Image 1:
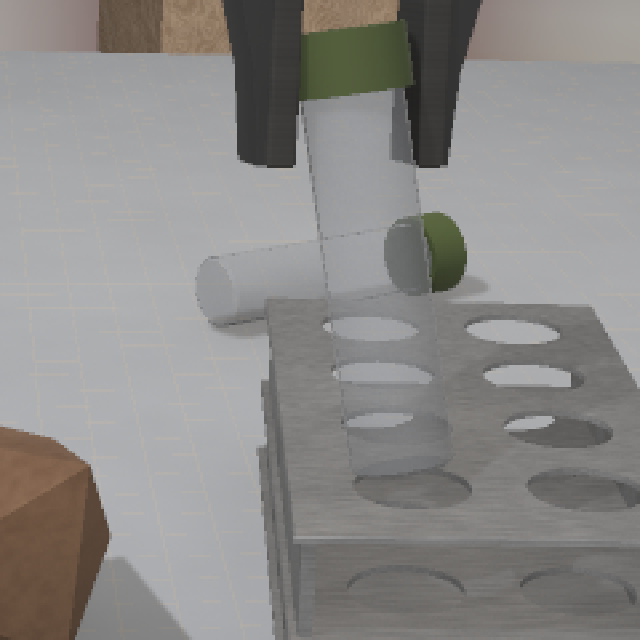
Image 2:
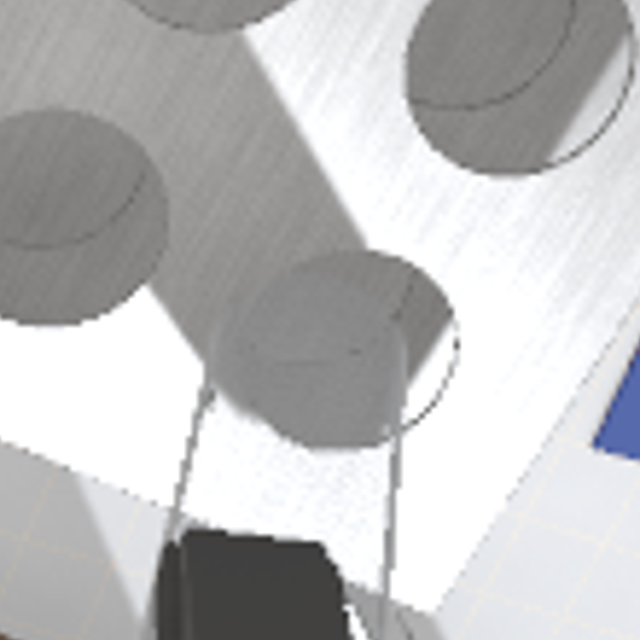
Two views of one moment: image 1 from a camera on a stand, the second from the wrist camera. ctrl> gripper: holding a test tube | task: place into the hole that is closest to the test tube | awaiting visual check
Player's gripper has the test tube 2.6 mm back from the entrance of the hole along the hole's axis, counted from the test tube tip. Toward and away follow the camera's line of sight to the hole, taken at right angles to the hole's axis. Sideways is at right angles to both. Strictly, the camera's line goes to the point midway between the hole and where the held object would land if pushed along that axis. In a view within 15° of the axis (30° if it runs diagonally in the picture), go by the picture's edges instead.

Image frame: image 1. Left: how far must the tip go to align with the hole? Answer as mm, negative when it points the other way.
-2.3
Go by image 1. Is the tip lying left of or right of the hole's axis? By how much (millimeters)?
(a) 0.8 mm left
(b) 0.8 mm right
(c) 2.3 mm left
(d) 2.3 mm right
c
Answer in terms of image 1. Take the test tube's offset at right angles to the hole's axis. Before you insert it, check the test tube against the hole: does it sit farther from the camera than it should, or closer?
Farther
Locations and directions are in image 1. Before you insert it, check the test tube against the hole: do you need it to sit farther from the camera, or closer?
Closer
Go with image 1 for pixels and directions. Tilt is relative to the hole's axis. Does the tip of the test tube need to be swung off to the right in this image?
No.
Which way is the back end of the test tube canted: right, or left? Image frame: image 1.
It's canted left.
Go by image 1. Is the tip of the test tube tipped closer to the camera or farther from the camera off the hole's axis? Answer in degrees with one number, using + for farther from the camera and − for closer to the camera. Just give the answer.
-9
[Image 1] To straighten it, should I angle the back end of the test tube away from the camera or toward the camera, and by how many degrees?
Toward the camera, 9 degrees
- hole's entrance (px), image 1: (412, 486)
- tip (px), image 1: (403, 467)
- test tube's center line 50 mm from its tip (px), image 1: (371, 237)
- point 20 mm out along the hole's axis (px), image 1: (417, 397)
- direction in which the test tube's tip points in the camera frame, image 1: [0.13, 0.99, 0.03]
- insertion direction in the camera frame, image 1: [-0.06, 0.98, 0.18]
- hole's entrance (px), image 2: (348, 353)
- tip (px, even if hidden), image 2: (308, 359)
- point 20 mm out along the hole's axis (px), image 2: (382, 433)
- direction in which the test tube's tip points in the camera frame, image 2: [0.13, -0.51, 0.85]
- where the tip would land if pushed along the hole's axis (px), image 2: (304, 349)
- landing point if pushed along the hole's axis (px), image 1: (402, 478)
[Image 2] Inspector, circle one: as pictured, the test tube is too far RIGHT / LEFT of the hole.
Left
